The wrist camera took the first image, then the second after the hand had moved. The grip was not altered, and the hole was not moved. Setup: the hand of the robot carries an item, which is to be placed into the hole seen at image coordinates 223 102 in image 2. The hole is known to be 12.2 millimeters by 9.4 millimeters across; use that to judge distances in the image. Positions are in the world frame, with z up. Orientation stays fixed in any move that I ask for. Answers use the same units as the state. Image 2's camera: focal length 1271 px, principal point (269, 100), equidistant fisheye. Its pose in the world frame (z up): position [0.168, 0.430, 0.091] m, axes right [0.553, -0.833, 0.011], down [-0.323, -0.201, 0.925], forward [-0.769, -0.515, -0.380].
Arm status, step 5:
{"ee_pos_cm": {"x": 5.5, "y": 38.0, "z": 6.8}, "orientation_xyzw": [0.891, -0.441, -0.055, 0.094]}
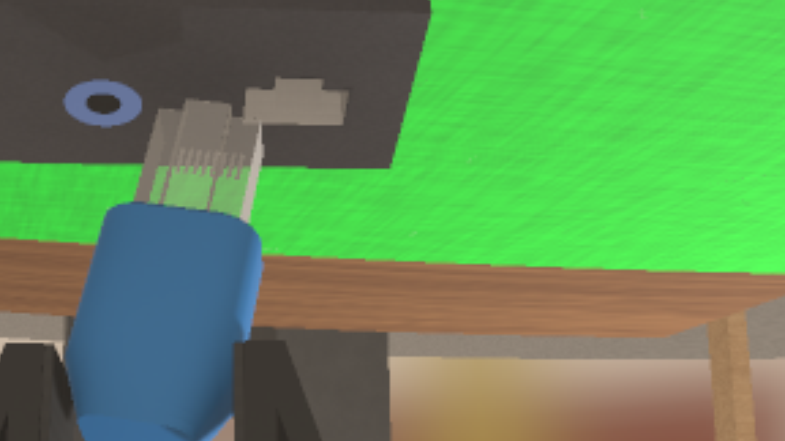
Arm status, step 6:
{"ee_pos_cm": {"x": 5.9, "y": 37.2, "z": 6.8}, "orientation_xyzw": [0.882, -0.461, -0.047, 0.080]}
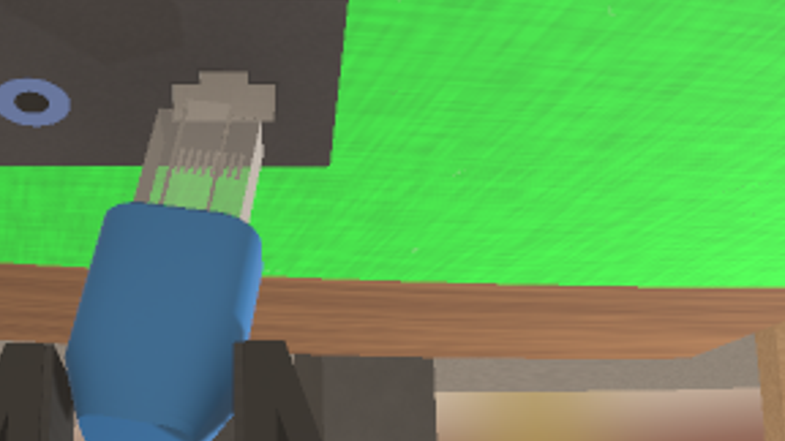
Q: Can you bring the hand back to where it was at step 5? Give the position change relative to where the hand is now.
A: {"x": -0.4, "y": 0.8, "z": 0.0}
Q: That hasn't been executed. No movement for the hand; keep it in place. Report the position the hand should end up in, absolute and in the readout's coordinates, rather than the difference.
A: {"x": 5.9, "y": 37.2, "z": 6.8}
